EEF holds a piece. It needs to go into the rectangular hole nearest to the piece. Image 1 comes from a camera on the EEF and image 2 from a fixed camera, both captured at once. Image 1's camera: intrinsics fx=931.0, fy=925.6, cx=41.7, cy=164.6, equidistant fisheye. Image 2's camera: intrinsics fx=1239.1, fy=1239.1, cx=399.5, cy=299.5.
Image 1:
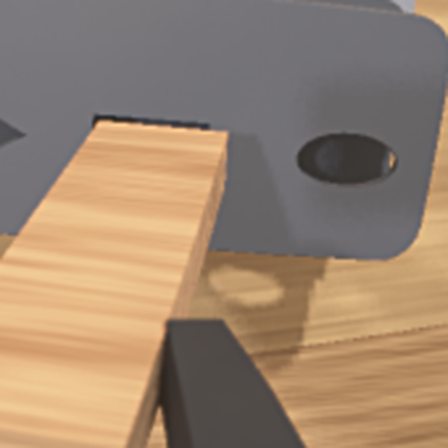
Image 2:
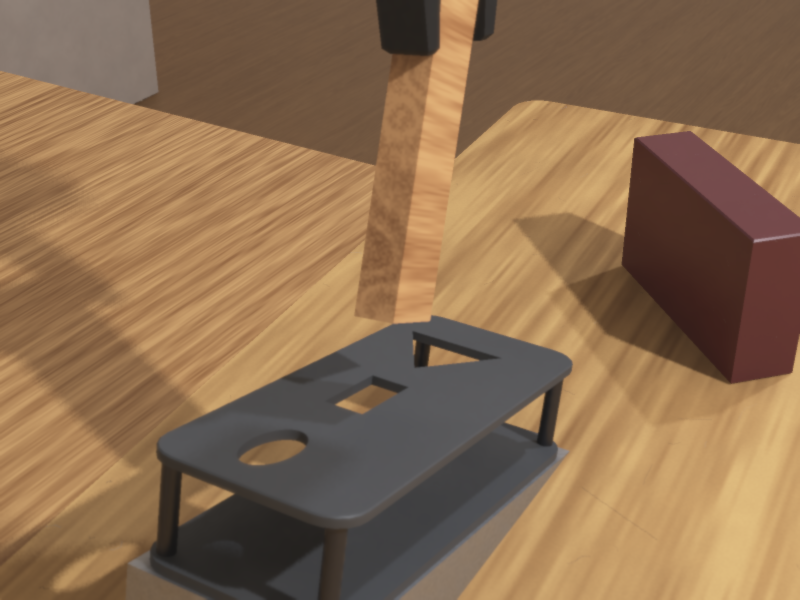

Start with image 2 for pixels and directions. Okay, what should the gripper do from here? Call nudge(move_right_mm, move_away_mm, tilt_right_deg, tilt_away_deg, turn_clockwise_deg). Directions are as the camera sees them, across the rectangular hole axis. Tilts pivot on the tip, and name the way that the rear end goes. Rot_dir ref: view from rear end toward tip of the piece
nudge(-4.3, 2.9, -2, -14, 4)
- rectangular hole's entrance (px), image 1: (149, 145)
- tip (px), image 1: (161, 154)
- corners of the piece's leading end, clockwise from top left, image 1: (99, 121), (227, 132), (224, 187), (98, 175)
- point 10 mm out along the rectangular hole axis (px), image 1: (152, 159)
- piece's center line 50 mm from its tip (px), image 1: (101, 280)
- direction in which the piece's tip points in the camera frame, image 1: [0.28, -0.37, 0.89]
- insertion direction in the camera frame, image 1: [0.05, -0.31, 0.95]
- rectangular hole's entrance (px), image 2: (367, 394)
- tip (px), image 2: (393, 318)
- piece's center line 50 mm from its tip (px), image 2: (421, 128)
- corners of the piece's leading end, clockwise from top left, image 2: (354, 316), (392, 314), (430, 321), (393, 323)
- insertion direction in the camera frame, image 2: [-0.12, 0.94, 0.32]
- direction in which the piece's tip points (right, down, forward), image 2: [-0.15, 0.99, 0.07]
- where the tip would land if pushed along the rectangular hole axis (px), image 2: (383, 400)
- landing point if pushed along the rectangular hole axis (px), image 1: (154, 122)
